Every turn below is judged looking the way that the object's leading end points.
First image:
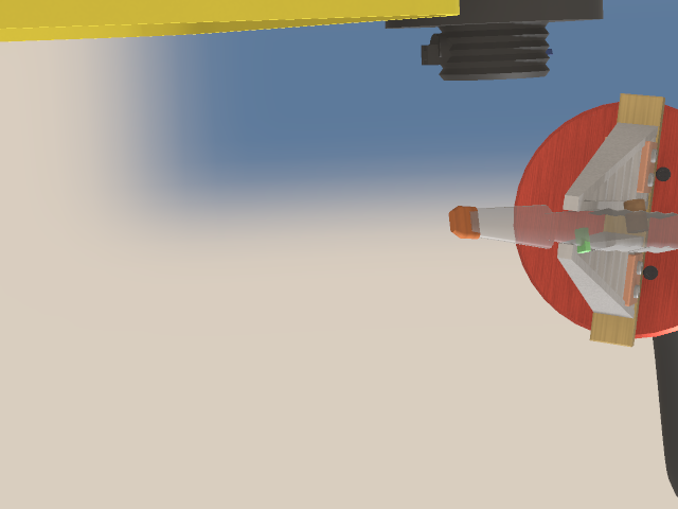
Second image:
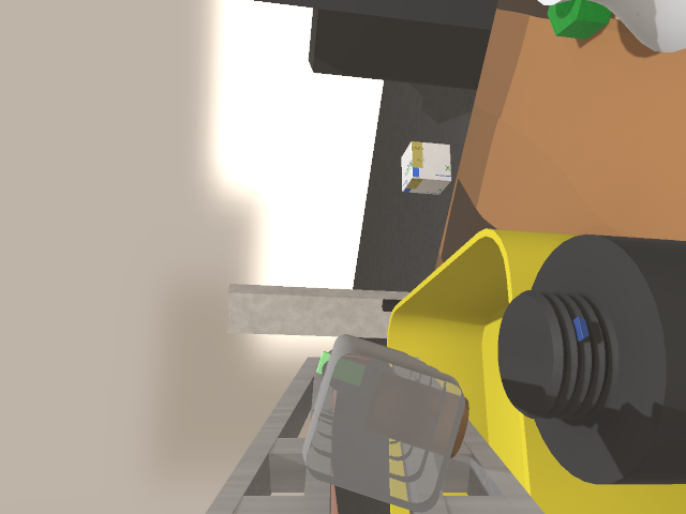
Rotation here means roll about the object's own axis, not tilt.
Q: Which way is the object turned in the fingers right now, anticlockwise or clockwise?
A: clockwise
